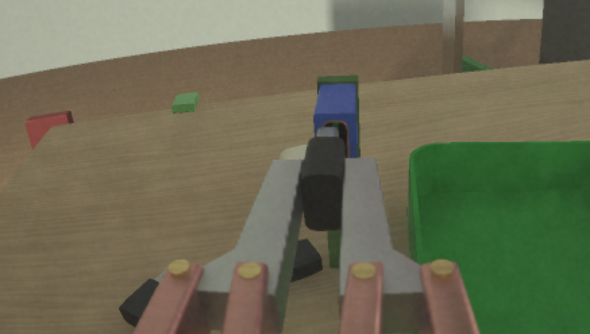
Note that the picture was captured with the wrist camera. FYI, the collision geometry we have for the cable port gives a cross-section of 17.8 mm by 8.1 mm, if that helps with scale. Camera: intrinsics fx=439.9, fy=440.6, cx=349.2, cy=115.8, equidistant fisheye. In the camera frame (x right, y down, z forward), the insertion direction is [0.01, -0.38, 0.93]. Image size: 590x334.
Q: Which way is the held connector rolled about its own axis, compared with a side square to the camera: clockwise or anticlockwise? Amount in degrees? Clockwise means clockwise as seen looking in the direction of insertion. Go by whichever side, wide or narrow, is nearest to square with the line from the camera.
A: 9° anticlockwise

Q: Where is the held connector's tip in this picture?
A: (328, 149)

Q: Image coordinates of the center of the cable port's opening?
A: (335, 145)

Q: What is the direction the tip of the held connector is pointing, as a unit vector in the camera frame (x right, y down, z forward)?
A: [0.01, -0.38, 0.93]

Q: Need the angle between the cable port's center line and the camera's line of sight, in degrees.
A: 26

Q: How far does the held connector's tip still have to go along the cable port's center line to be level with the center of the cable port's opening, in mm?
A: 3.3 mm

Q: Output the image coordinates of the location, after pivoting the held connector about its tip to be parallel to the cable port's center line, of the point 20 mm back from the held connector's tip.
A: (325, 178)

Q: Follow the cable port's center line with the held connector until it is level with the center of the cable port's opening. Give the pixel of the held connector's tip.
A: (329, 145)
